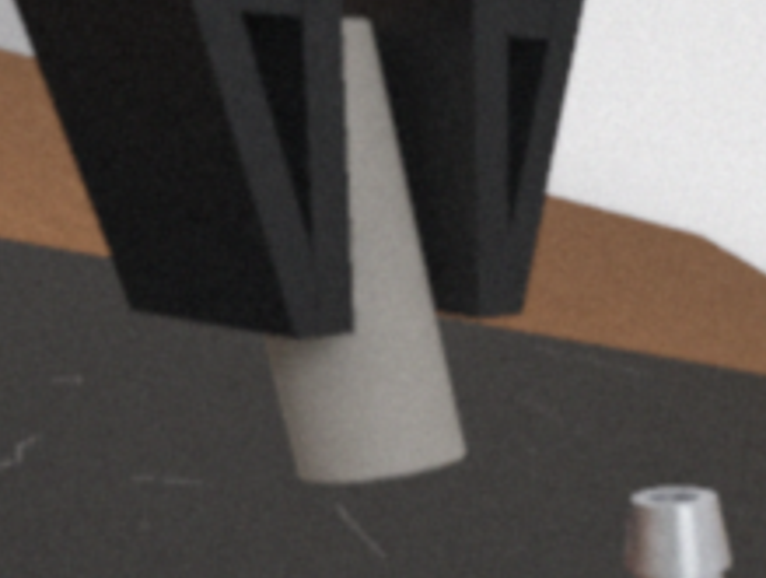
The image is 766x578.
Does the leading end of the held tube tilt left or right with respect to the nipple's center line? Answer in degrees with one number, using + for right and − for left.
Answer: 7

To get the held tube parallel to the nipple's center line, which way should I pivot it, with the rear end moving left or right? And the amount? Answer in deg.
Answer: 7° right

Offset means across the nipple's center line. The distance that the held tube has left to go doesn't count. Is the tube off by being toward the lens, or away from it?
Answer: Away from the lens, 7.9 mm.

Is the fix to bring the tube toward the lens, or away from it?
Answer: Toward the lens, 7.9 mm.

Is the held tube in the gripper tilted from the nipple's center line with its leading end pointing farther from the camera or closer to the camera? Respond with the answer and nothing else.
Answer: closer

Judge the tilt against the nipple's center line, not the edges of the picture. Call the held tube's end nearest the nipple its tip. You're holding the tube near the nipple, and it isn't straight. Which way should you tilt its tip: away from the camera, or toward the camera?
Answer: away
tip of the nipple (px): (674,497)
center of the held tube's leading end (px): (384,468)
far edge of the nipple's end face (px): (670,488)
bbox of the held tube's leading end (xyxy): [302, 450, 465, 486]
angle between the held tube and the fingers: 11°
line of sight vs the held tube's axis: 82°
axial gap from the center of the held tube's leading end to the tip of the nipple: 1.5 mm
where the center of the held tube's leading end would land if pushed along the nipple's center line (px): (386,486)
